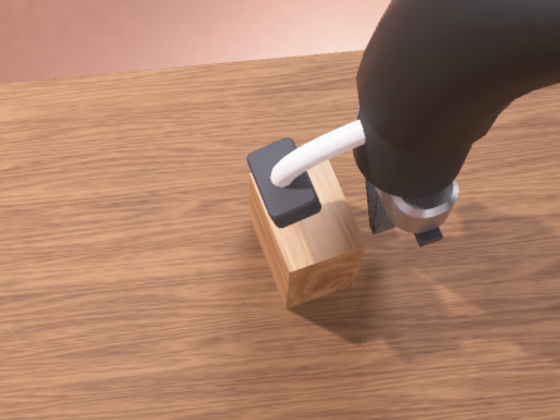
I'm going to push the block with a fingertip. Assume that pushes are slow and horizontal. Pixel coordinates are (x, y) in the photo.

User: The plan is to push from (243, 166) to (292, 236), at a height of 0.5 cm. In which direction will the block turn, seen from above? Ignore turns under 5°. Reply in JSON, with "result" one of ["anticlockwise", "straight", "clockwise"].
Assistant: {"result": "straight"}
